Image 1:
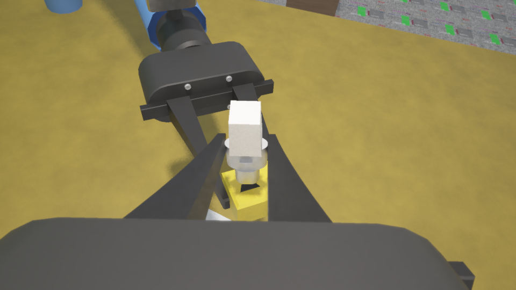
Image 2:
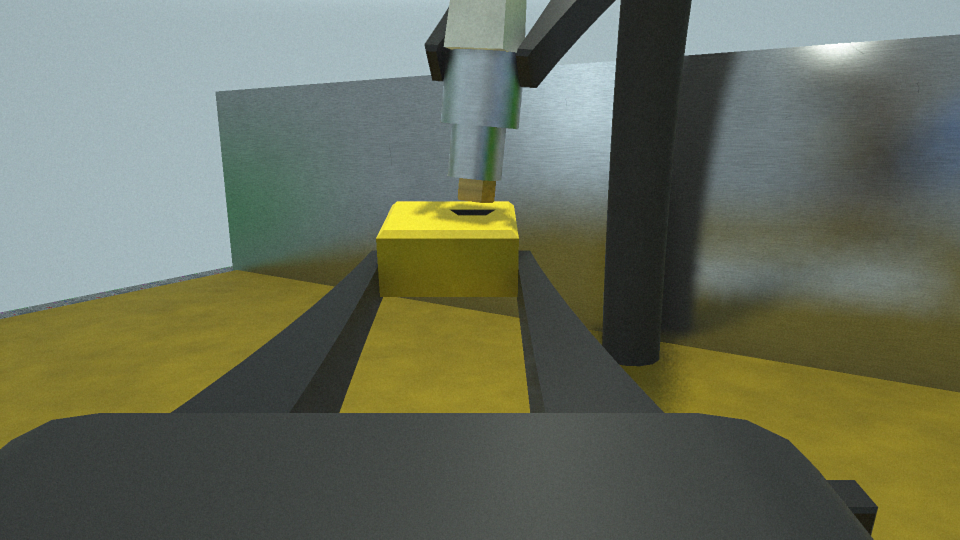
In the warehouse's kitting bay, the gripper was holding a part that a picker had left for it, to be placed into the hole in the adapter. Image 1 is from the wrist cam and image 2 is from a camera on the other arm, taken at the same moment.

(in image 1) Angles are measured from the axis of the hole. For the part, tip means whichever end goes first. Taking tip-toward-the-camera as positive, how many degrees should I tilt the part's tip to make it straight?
11 degrees

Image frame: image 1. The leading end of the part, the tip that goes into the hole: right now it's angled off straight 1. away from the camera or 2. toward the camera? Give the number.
1

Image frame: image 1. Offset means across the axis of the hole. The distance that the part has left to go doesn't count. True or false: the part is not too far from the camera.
False

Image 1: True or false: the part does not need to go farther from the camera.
True

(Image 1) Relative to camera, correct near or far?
Near

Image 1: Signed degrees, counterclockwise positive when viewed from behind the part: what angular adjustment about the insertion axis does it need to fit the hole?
+23

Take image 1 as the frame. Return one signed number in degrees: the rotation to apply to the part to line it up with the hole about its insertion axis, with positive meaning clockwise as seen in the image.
-23

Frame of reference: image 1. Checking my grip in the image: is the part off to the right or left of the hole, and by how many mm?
Left, 0.7 mm
